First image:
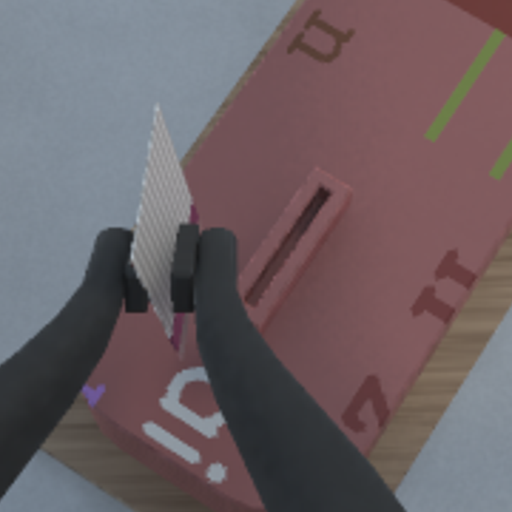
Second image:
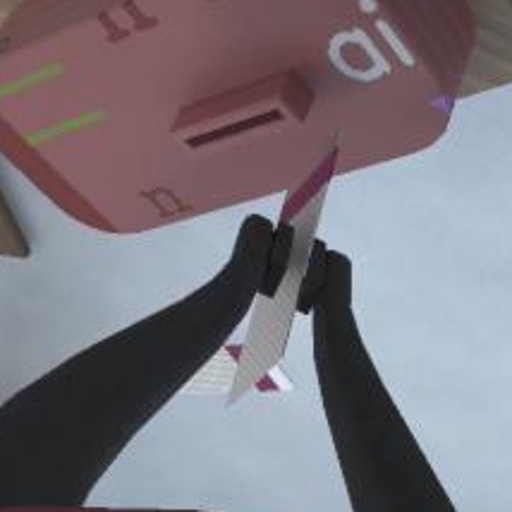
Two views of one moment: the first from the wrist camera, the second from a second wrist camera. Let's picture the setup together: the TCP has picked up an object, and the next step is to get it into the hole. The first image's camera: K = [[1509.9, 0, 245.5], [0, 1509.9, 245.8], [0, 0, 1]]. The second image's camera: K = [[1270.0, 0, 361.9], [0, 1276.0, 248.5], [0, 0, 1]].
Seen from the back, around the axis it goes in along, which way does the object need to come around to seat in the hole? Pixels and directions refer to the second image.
Clockwise

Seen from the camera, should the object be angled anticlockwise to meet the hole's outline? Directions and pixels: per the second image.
No
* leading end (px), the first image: (191, 292)
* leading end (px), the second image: (315, 156)
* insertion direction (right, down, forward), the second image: [0.26, -0.75, 0.61]
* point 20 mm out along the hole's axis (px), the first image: (292, 188)
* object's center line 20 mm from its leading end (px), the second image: (283, 271)

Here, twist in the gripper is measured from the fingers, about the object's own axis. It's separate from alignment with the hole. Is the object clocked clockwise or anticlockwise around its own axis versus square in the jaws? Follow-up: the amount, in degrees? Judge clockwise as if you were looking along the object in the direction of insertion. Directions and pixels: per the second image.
8 degrees clockwise
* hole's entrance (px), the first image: (287, 245)
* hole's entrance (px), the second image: (233, 130)

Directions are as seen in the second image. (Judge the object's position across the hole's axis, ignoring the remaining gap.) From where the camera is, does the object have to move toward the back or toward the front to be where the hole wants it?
back

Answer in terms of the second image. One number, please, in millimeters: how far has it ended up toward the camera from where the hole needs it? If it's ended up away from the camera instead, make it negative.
+6.8 mm
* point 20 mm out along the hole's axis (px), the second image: (184, 233)
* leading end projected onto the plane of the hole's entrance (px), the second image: (323, 136)

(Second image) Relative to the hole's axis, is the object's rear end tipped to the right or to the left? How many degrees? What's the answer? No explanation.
5 degrees right

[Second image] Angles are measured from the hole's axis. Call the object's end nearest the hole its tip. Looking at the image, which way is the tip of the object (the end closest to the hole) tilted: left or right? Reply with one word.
left
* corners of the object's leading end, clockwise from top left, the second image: (341, 124), (344, 126), (291, 185), (289, 184)
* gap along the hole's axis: 3.9 mm
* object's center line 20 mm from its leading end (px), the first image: (168, 238)
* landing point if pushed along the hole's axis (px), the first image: (192, 302)

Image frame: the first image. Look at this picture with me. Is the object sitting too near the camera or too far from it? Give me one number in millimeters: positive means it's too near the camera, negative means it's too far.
+7.2 mm
